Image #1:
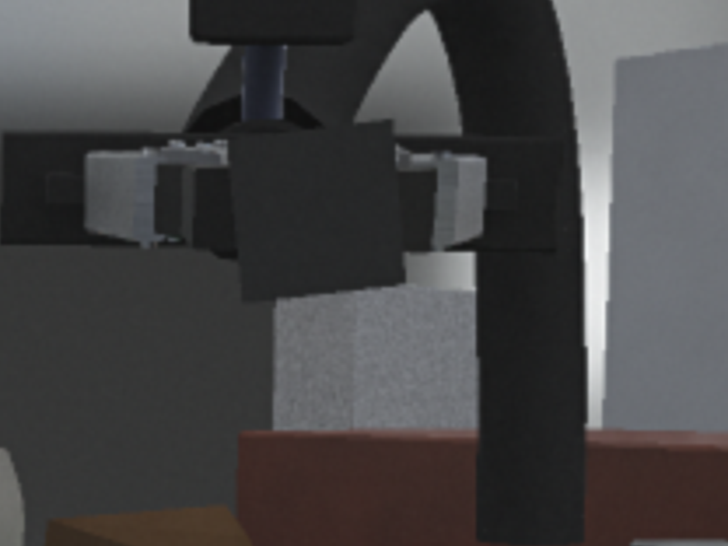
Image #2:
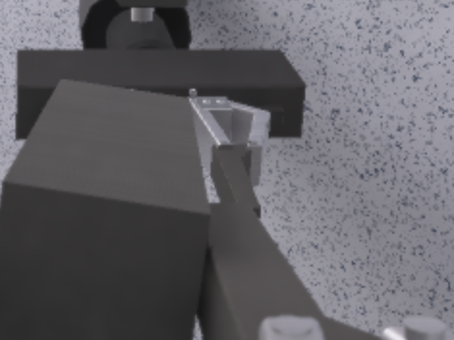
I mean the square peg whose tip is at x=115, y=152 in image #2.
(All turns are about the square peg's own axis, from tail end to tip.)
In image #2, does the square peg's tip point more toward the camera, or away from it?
Away
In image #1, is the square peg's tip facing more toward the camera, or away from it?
Toward
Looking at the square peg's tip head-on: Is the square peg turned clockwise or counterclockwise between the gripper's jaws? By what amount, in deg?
Counterclockwise, 8.0°
